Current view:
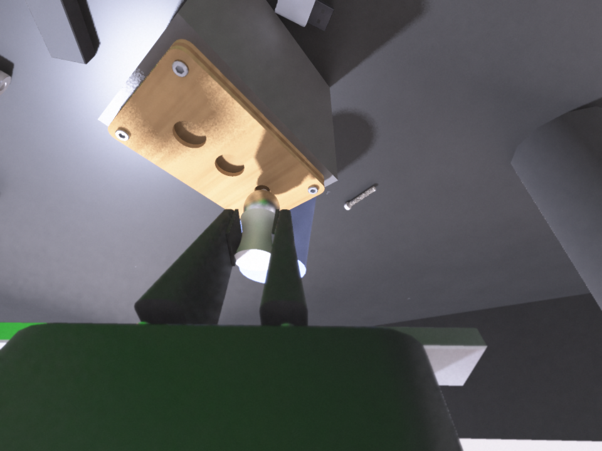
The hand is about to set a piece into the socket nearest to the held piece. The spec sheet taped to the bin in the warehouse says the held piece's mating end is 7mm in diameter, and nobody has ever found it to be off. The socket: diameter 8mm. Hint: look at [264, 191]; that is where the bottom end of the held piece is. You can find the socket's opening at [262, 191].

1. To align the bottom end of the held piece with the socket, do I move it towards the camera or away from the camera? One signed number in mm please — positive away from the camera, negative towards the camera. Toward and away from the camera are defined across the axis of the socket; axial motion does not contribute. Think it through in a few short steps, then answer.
Tip at [264, 191], socket at [262, 191]
Gap along the axis ≈ 1.1 mm
Pushed straight in, it lands at [264, 189]
Its miss has a component of 1.5 px towards the camera
Scale that way ≈ 1.34 px/mm
Offset = 1.5 / 1.34 = 1.1 mm
=> 1.1
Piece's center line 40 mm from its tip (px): [255, 260]
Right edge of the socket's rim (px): [270, 192]
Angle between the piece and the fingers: 20 degrees
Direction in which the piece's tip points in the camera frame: [0.01, -0.81, 0.59]
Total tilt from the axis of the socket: 0 degrees
